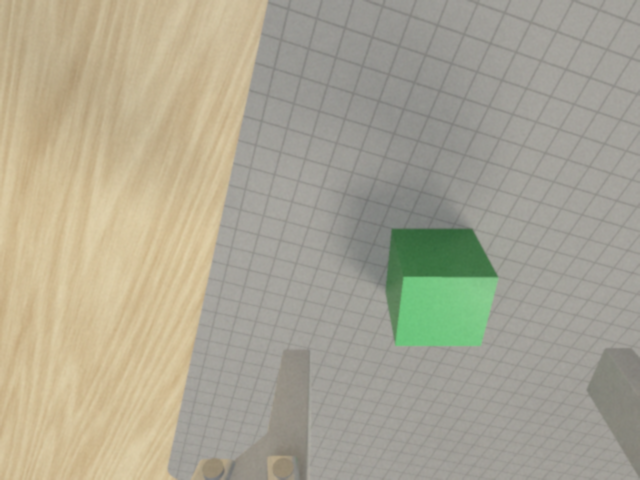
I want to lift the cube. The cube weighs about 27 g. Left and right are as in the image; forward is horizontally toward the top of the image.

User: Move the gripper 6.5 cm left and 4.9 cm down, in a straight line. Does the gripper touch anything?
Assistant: Yes
